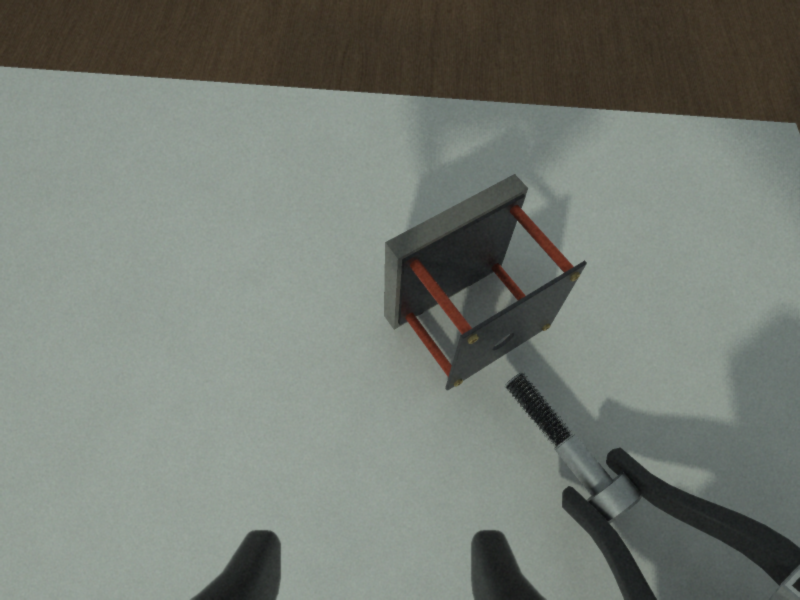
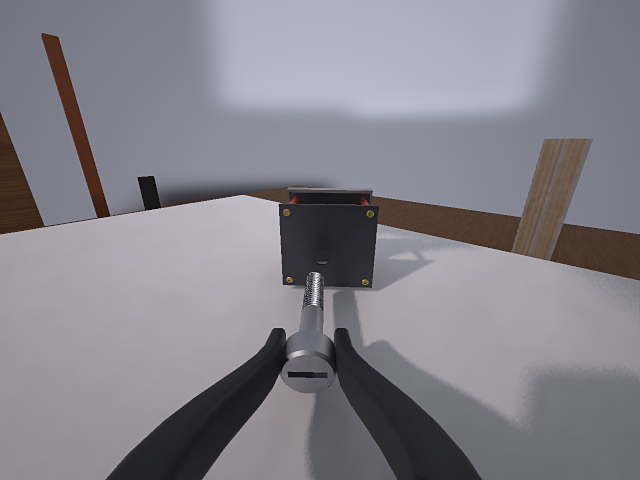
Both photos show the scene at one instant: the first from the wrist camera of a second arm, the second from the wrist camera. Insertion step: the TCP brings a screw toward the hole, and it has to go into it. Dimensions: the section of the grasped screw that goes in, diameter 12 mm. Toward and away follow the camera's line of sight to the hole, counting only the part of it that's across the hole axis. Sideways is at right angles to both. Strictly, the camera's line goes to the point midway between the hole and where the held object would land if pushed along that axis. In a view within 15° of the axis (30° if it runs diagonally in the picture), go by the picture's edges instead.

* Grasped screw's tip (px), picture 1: [513, 379]
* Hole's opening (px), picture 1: [503, 341]
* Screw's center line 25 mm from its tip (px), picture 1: [548, 422]
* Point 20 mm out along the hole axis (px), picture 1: [530, 375]
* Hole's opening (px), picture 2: [322, 257]
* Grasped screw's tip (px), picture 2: [315, 279]
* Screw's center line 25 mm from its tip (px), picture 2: [313, 301]
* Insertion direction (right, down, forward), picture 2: [0.05, -0.34, 0.94]
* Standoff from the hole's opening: 15.6 mm
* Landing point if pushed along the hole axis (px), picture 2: [316, 268]
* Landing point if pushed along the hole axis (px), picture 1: [493, 353]
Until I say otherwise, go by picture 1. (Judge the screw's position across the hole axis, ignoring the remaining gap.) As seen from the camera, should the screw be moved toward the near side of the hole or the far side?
near
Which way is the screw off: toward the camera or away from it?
Away from the camera, 6.6 mm.
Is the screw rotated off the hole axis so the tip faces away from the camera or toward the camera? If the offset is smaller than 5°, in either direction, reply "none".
none
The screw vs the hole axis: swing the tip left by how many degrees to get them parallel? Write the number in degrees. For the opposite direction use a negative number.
-1
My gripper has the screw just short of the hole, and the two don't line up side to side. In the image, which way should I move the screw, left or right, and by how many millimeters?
Right, 7.0 mm
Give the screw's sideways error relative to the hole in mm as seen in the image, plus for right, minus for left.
-7.0 mm
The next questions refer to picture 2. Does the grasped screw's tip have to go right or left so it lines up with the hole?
Right
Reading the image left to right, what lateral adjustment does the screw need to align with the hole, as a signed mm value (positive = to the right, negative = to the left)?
+3.0 mm
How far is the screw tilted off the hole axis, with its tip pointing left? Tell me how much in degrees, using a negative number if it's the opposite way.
2
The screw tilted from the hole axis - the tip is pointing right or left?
Left
